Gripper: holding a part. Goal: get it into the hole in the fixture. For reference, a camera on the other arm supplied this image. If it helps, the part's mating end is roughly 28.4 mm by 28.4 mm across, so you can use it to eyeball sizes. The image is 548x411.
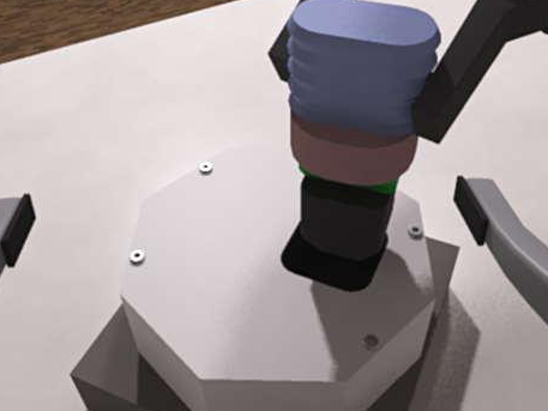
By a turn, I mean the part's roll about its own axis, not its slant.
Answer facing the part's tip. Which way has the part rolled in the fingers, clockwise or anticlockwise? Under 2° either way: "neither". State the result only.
clockwise
